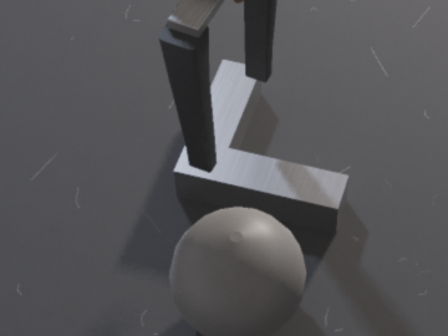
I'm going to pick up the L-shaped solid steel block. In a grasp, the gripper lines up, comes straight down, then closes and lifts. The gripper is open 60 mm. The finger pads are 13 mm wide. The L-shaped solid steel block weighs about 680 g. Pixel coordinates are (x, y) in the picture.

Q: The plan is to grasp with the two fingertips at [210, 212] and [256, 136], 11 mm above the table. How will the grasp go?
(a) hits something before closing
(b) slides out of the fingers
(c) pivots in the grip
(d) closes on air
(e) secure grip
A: e
